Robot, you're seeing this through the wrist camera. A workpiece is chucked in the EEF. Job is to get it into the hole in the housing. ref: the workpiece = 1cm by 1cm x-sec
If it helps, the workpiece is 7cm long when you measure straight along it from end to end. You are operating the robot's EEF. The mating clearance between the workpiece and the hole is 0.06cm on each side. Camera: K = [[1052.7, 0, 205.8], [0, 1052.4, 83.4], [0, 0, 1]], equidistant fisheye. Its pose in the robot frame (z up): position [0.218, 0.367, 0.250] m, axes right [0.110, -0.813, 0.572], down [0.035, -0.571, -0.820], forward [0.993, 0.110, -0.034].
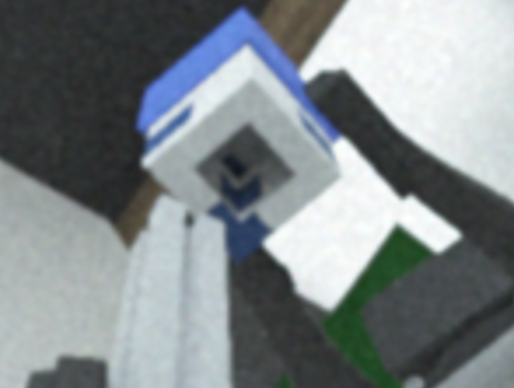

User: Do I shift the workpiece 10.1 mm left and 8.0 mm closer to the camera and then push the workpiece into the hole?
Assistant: Not yet. That move goes the wrong way. Roll the workpiece 21 degrees clockwise, as seen from its tail end. Shift the workpiece 10.1 mm right and 8.0 mm closer to the camera. Then guide it straight in.
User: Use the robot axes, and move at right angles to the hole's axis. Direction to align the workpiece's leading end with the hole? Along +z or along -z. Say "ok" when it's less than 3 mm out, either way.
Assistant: +z
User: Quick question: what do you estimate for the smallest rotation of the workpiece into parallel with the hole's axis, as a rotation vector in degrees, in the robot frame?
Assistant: [0, 0, 0]
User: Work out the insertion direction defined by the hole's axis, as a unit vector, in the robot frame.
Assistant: [0.96, 0.23, 0.15]
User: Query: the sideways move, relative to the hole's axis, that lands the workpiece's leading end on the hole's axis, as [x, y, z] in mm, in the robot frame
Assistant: [-1.0, -3.8, 12.3]
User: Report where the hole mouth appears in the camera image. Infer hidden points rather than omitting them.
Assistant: (244, 171)
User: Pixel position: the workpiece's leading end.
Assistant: (177, 237)
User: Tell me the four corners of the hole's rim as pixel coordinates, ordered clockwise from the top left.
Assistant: (192, 168), (248, 120), (297, 174), (240, 221)
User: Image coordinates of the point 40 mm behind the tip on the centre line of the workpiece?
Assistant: (167, 364)
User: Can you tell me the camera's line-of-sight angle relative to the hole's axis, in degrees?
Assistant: 18 degrees
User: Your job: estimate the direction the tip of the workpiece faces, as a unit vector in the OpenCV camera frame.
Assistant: [0.00, -0.22, 0.98]
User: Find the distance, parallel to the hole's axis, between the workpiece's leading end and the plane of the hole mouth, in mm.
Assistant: 6.3 mm
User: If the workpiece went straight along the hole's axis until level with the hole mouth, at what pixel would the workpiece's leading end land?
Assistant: (178, 222)
